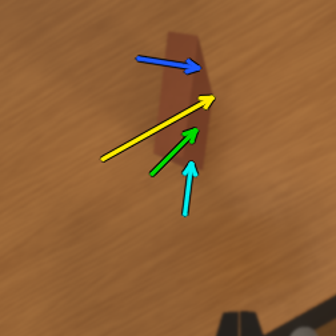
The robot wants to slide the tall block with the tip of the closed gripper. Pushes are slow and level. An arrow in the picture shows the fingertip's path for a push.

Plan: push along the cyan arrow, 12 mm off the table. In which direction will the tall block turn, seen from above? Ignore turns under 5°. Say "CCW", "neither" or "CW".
neither

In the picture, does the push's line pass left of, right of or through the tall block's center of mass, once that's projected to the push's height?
Through it

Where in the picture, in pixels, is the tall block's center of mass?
(189, 117)

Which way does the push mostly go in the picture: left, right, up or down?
up

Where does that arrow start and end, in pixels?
From (184, 214) to (191, 163)
